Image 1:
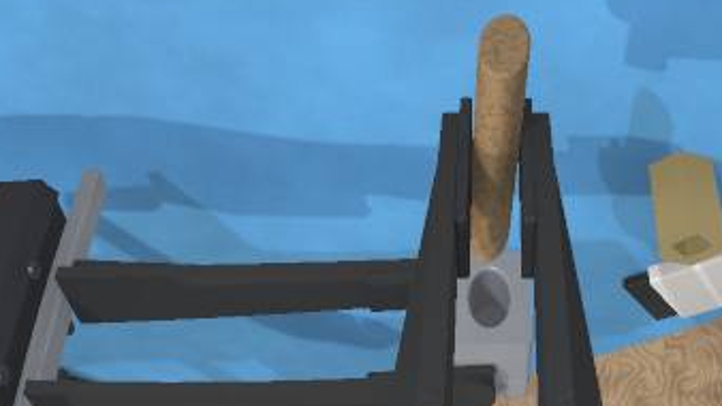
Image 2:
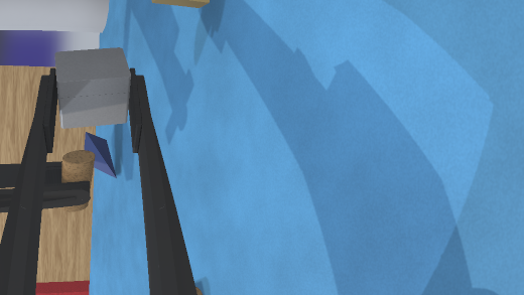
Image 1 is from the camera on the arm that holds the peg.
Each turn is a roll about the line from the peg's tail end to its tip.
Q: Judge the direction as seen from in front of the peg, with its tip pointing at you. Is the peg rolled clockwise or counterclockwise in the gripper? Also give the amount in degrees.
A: Counterclockwise, 6.5 deg
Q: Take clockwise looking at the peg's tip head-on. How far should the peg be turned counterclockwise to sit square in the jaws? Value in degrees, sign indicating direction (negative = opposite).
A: -6.5
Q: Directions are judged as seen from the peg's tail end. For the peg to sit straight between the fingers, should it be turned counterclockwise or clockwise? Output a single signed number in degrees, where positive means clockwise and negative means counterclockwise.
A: -6.5
